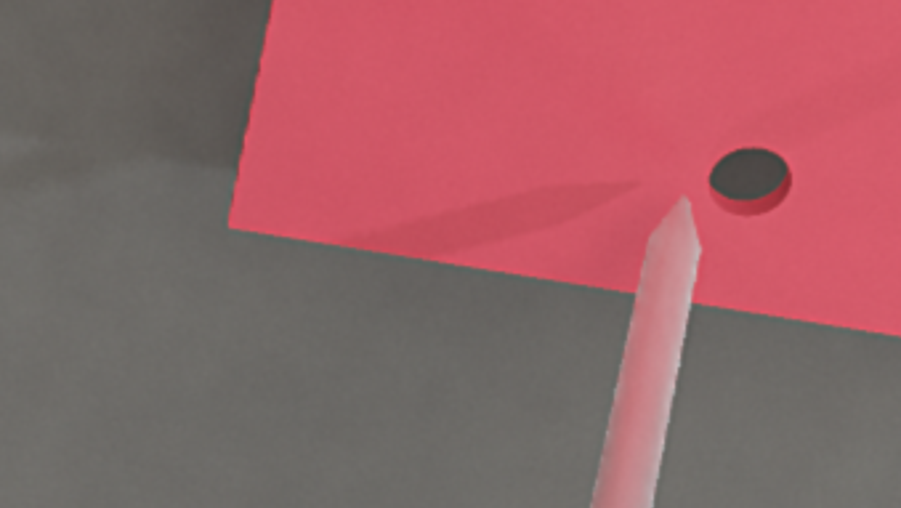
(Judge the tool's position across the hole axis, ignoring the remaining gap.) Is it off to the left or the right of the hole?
left
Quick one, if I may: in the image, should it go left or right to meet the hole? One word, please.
right
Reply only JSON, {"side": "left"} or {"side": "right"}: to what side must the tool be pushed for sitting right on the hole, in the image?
{"side": "right"}
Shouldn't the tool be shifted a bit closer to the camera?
No
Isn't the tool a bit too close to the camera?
Yes
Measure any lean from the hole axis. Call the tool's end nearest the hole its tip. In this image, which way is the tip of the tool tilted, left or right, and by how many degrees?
Right, 13 degrees
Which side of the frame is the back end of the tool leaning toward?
Left
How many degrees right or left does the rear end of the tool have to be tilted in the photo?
13° right.
